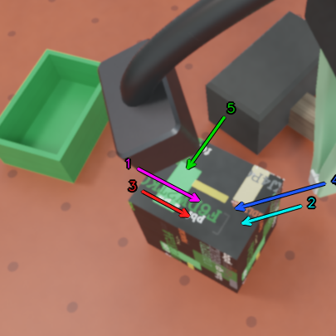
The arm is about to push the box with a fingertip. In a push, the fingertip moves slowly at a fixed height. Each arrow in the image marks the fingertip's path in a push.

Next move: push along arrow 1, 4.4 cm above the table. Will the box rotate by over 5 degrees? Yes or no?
No

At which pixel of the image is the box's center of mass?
[210, 214]

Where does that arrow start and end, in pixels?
From [138, 168] to [198, 200]
